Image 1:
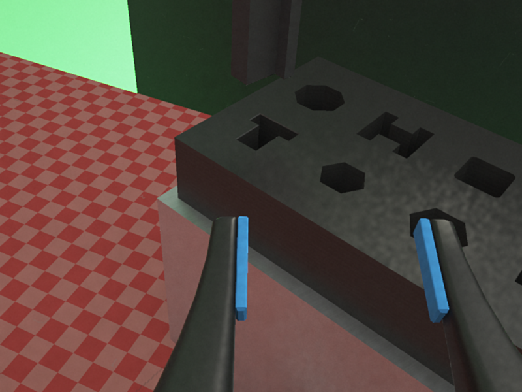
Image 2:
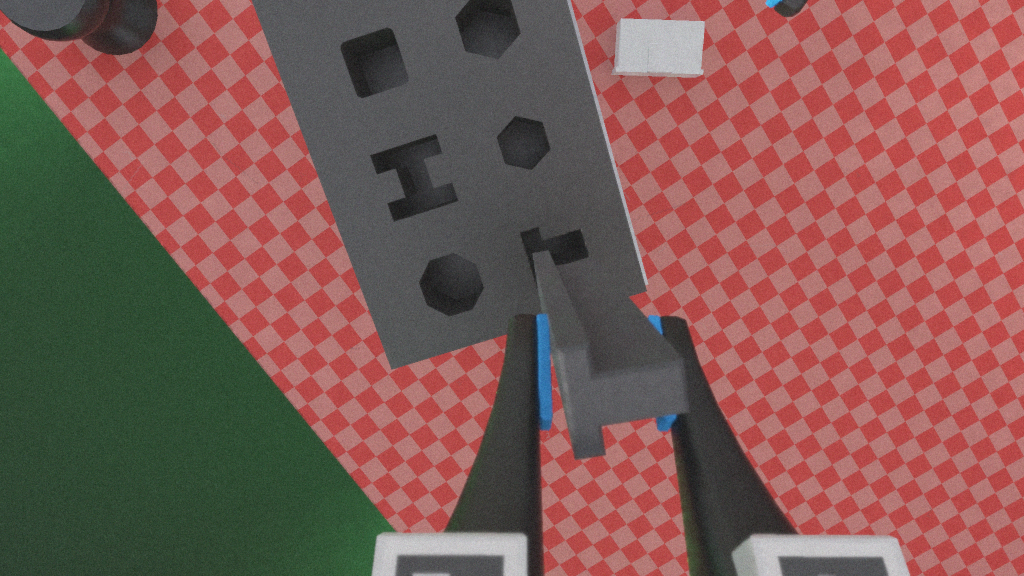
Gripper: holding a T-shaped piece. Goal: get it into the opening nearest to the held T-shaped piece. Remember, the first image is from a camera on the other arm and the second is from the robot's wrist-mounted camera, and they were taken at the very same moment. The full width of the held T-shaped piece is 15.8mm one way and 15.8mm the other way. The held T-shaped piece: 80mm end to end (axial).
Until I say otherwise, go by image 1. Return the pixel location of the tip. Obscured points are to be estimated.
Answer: [258, 73]

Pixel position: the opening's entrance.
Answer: [262, 133]

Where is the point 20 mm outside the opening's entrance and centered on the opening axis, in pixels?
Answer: [266, 80]

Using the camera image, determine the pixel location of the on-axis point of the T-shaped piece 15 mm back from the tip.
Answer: [260, 28]

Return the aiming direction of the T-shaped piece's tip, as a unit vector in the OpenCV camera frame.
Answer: [-0.06, 0.74, 0.67]

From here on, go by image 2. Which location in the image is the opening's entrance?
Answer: [556, 252]

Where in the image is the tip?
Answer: [567, 277]

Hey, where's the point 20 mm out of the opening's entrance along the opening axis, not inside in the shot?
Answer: [562, 263]

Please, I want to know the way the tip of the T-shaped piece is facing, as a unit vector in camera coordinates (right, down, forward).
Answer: [-0.01, -0.21, 0.98]

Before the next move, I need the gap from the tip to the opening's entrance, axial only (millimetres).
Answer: 21

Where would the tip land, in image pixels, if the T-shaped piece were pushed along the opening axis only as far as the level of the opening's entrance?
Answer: [560, 263]

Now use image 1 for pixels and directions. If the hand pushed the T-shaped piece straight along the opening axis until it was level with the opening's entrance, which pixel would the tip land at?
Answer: [254, 129]

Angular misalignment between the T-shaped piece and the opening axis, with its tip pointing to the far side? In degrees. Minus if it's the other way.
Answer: 0

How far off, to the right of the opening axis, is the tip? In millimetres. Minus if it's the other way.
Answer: -3

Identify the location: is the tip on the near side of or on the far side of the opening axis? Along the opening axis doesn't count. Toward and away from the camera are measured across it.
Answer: far side

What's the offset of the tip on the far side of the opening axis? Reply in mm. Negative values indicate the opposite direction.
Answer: +2

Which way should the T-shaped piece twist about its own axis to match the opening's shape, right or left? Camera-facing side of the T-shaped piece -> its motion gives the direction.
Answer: right

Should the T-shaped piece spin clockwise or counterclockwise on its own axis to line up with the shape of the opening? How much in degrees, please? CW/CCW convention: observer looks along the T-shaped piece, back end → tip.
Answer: 8 degrees counterclockwise

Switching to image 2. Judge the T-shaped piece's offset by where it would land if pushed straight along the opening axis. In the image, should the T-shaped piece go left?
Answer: Yes

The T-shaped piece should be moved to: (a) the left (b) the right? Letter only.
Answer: a
